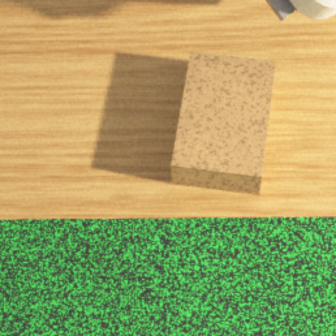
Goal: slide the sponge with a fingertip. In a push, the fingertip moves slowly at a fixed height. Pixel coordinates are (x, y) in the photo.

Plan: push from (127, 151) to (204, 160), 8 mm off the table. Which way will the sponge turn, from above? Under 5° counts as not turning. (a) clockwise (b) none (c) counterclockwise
c
